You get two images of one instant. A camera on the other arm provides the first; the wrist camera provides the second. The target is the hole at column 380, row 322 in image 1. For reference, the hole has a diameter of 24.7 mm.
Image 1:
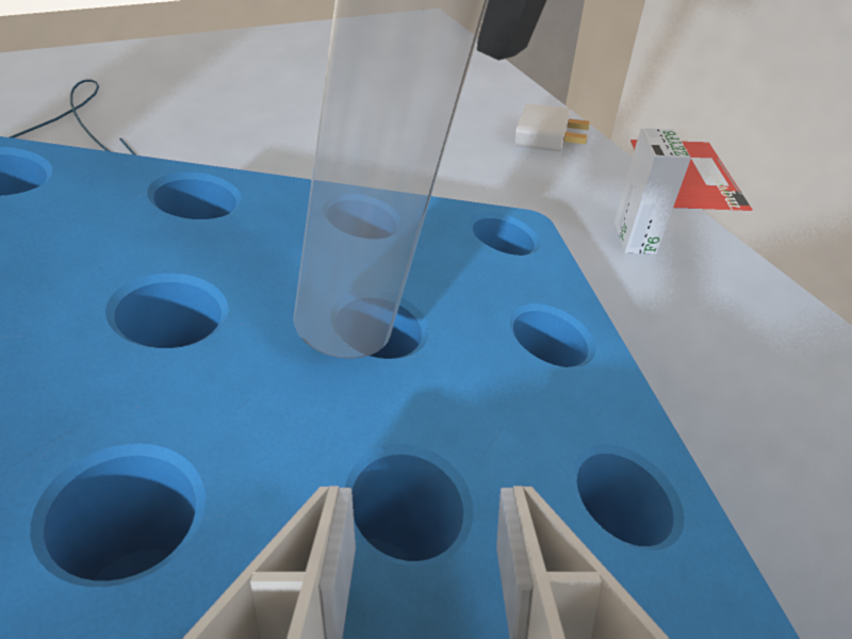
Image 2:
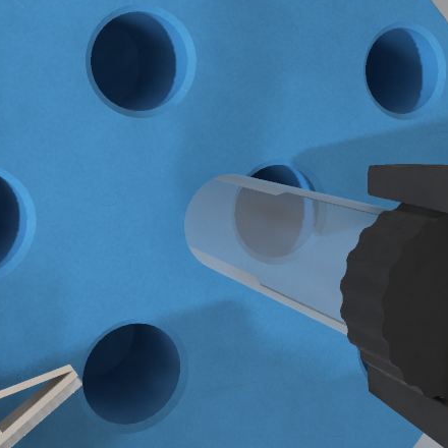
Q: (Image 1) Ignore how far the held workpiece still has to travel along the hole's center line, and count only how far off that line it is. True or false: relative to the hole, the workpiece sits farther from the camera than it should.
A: False

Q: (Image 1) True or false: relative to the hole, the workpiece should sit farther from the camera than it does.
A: True

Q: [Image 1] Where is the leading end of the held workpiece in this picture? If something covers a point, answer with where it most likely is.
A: (342, 325)

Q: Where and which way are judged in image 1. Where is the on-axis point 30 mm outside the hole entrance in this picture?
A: (404, 234)

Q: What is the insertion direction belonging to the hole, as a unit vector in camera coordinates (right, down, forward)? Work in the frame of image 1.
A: [-0.25, 0.73, 0.64]

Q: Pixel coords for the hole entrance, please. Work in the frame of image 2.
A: (280, 211)

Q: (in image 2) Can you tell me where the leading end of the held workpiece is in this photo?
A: (228, 221)

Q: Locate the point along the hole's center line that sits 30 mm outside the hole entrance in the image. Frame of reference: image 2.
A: (335, 227)

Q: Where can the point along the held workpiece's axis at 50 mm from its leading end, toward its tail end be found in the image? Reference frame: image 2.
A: (325, 256)

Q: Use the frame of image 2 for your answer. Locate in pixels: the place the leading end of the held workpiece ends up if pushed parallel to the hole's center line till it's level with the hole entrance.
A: (212, 216)

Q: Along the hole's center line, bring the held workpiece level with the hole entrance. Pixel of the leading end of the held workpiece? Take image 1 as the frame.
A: (336, 356)
